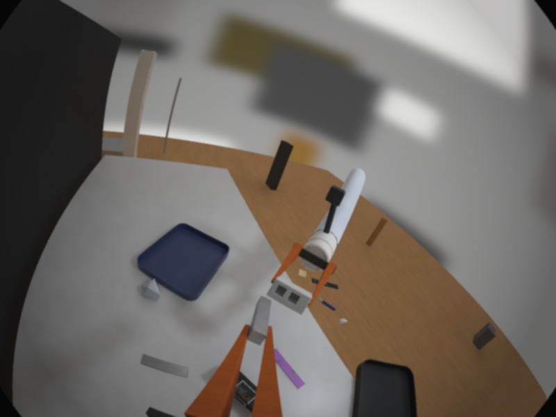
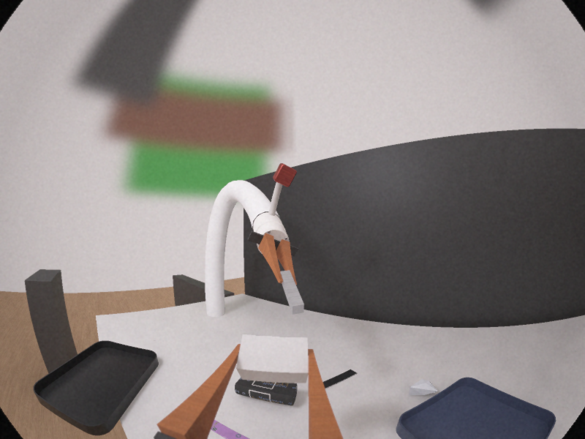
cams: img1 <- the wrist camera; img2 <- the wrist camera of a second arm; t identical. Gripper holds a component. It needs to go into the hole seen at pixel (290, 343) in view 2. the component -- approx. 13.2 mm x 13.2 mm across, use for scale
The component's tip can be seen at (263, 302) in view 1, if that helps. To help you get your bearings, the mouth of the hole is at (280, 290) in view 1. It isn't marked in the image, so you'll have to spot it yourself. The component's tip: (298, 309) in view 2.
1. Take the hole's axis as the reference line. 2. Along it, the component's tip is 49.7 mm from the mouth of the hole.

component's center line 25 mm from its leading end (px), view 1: (261, 312)
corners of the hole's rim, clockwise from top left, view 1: (278, 284), (287, 289), (282, 297), (273, 292)
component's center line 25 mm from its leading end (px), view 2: (292, 295)
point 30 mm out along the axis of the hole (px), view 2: (291, 317)
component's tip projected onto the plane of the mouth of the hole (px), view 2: (298, 348)
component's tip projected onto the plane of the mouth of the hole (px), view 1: (272, 294)
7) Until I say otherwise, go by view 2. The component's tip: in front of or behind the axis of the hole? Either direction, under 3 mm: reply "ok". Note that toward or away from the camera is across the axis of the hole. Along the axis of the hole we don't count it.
behind
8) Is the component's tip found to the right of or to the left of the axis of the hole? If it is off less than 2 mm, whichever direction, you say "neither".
right
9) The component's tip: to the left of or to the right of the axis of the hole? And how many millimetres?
right, 7 mm
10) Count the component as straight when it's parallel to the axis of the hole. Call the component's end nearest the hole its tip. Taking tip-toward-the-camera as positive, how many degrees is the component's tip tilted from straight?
9 degrees
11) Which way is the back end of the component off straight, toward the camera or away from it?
Away from the camera, by 9°.
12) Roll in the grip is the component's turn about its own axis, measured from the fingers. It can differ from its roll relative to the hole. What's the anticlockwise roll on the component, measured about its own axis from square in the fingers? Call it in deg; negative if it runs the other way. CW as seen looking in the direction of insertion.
-27
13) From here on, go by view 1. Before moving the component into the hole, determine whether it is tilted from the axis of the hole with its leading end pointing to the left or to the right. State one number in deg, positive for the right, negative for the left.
-8
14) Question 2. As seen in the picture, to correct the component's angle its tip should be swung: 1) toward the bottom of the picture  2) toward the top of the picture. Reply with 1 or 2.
1
